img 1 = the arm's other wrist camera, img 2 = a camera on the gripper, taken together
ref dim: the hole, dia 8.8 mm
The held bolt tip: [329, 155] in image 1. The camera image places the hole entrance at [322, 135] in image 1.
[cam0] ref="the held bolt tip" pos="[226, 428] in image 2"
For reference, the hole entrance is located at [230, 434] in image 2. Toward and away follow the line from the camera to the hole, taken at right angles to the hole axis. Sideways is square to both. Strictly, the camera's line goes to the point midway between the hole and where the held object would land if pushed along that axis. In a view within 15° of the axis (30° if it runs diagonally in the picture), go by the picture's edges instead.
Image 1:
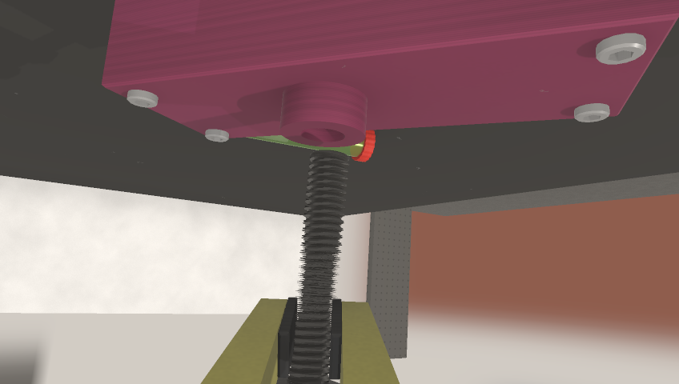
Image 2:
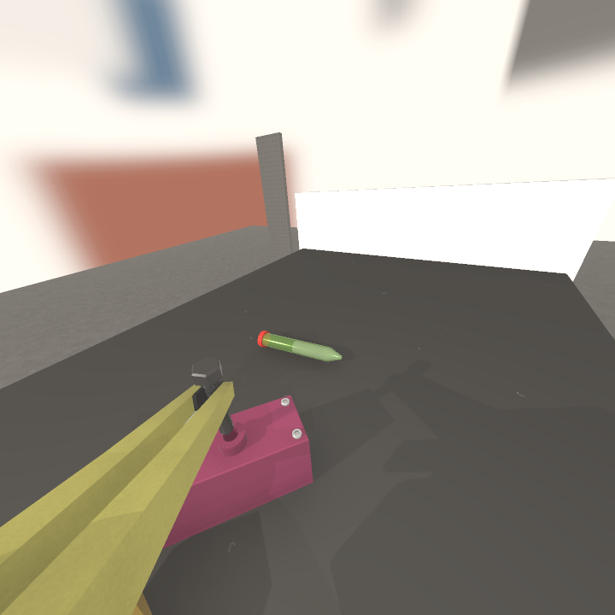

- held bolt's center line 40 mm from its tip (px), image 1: [309, 372]
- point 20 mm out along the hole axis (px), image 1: [315, 238]
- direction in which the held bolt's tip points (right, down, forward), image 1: [0.09, -0.98, 0.20]
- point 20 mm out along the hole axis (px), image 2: [222, 411]
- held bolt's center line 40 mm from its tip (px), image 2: [210, 379]
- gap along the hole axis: 3.7 mm
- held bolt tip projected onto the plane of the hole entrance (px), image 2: [228, 432]
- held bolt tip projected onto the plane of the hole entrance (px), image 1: [331, 137]

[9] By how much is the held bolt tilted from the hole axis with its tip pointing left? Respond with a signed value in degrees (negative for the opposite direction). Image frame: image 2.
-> 0

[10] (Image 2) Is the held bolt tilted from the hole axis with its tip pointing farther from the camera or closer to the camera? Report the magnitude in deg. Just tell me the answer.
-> farther, 2°

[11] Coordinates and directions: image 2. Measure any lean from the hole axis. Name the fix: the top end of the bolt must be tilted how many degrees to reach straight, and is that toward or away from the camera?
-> 2 degrees away from the camera

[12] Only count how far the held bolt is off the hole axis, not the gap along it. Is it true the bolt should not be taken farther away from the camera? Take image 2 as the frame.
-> Yes

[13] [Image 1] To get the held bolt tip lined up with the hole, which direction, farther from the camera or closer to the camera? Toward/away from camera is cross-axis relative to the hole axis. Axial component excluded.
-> closer

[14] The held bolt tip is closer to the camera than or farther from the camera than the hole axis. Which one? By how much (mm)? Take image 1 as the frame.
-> farther, 1.0 mm
